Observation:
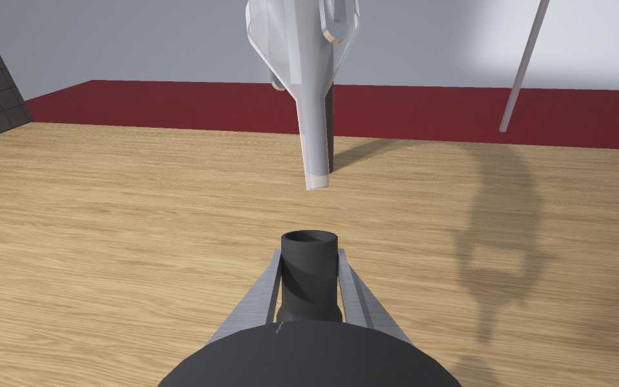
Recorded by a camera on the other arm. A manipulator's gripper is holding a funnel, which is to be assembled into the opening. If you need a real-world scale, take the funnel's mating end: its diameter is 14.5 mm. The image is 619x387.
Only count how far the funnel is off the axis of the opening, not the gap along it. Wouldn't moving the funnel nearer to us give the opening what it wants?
Yes

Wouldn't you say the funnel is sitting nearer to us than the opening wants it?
No

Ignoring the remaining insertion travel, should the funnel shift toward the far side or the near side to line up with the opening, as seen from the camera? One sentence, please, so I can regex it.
It should shift toward the near side.

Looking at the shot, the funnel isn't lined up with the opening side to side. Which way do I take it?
Left

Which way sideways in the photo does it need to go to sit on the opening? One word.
left

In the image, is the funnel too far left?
No

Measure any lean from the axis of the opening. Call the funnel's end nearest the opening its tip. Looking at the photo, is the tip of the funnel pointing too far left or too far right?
It's pointing too far right.

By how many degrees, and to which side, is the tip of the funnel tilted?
5.4° to the right

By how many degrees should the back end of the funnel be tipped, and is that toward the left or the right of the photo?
5.4°, toward the right.

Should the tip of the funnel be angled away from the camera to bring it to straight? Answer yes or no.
yes

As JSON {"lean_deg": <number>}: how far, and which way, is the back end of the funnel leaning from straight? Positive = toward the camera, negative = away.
{"lean_deg": -8.8}
